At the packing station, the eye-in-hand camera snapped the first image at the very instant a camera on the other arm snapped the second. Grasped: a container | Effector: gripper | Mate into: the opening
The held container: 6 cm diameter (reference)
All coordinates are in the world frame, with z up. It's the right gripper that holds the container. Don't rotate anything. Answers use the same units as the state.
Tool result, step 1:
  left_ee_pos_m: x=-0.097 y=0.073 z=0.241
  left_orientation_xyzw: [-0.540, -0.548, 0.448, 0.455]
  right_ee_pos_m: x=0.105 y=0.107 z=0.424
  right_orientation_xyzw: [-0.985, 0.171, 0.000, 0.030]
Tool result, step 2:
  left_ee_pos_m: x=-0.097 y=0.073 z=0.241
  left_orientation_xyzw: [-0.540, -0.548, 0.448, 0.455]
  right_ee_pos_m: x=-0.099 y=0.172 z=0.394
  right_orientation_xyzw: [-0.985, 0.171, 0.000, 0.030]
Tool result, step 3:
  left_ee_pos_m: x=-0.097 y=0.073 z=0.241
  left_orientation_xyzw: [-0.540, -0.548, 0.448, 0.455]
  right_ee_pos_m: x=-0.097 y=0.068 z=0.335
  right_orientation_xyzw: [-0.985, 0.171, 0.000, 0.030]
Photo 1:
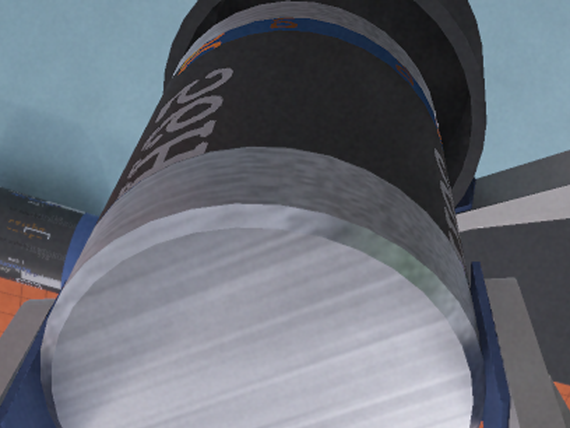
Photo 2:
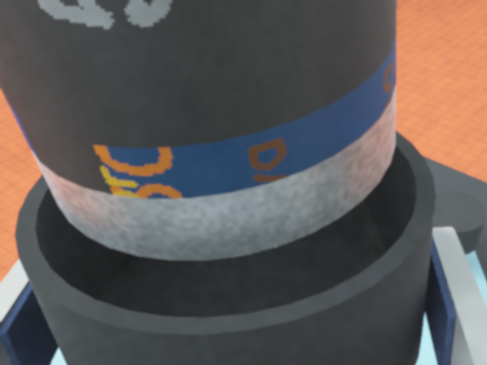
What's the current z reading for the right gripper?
0.335 m
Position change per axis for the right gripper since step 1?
x=-0.202 y=-0.039 z=-0.089
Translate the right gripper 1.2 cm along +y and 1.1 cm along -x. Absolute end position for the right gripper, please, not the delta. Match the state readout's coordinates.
x=-0.108 y=0.080 z=0.335
